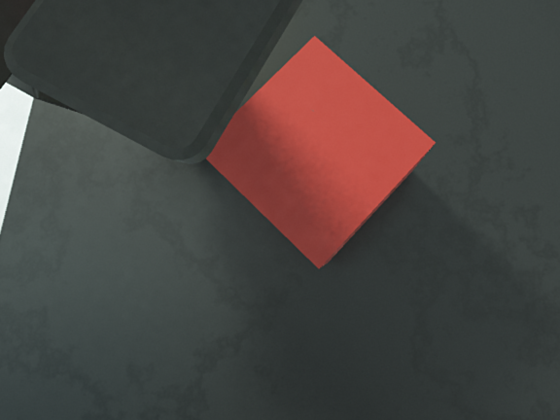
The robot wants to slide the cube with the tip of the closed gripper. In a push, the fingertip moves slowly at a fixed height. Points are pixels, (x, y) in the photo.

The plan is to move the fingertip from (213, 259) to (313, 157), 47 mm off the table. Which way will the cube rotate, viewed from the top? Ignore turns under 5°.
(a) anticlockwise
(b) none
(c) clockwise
b
